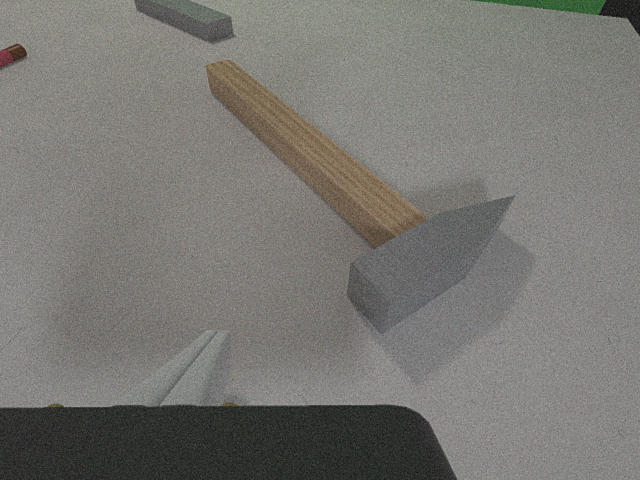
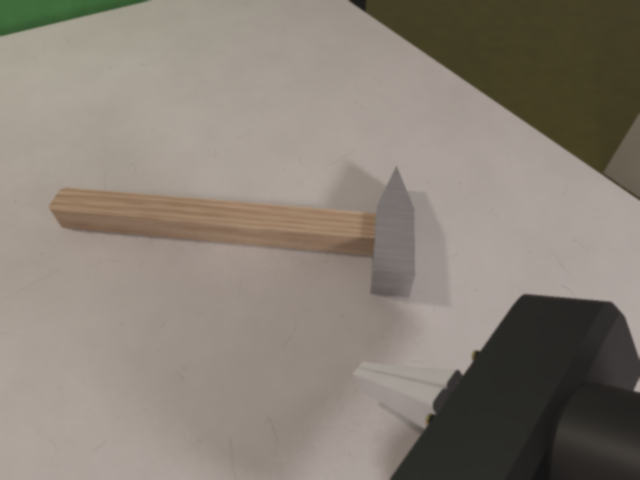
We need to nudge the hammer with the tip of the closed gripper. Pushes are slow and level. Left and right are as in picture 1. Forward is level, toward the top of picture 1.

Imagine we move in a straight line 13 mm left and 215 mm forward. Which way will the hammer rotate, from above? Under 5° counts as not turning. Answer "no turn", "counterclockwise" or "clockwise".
clockwise

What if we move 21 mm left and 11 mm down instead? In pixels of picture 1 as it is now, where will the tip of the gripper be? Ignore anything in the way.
[170, 362]

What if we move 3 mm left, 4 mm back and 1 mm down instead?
[208, 361]
